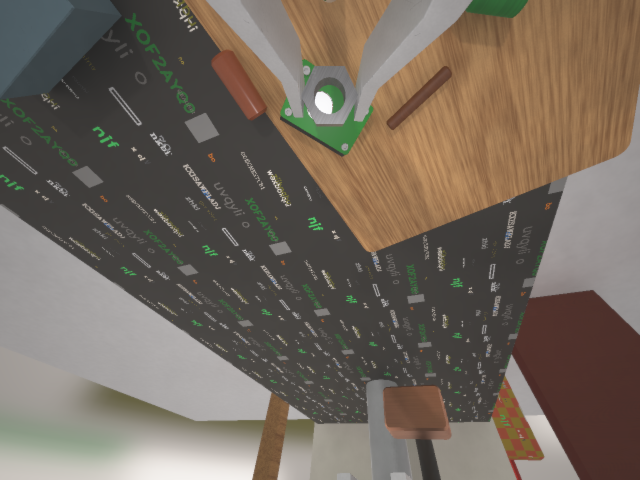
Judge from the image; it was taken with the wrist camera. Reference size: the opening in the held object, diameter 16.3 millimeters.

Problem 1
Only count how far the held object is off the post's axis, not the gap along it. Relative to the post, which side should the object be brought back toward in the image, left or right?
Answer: Left
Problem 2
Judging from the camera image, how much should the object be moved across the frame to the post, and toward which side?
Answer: 5.5 mm toward the left
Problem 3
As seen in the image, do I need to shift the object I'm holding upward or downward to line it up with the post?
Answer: downward
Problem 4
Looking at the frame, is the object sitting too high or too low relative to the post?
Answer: Too high
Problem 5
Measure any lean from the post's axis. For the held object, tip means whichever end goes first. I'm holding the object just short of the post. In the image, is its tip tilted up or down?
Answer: Down
